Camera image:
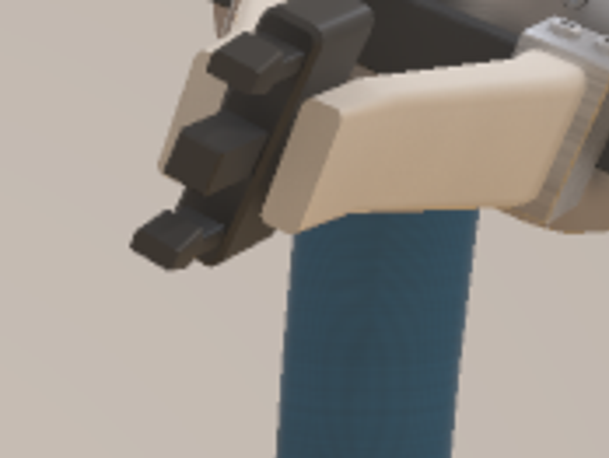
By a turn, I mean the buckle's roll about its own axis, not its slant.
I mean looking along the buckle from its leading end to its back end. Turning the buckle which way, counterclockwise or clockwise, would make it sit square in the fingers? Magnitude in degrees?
5 degrees counterclockwise
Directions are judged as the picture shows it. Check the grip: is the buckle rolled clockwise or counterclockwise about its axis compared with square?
clockwise
